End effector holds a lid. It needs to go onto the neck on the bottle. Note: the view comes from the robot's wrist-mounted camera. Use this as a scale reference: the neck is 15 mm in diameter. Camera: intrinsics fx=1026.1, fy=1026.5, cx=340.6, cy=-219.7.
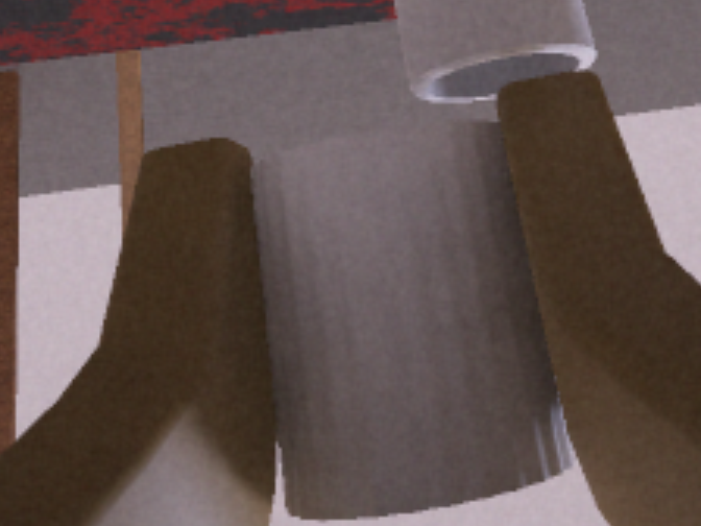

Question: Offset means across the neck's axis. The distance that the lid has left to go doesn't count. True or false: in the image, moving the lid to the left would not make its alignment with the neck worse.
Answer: False
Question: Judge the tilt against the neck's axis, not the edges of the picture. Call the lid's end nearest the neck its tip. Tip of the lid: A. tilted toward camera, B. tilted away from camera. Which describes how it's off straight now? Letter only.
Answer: A
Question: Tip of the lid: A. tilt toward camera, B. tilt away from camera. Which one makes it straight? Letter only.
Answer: B
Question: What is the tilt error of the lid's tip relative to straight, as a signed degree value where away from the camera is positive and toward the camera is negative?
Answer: -3°
